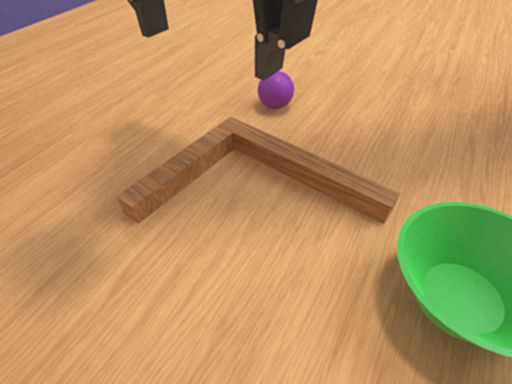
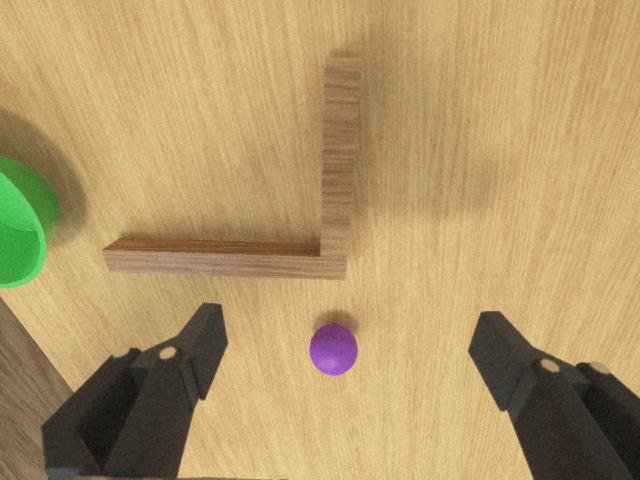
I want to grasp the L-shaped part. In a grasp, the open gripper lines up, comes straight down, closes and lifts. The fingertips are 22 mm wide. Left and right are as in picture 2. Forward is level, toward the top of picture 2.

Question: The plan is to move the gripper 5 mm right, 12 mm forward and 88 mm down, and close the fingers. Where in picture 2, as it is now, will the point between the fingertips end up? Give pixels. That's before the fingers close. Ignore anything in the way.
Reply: (348, 220)

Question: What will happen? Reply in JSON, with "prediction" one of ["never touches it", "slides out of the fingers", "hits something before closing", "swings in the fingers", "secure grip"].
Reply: {"prediction": "secure grip"}

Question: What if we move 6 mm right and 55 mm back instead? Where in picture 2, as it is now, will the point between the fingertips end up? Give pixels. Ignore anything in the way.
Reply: (354, 408)

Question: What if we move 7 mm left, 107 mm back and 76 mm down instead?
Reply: (328, 358)
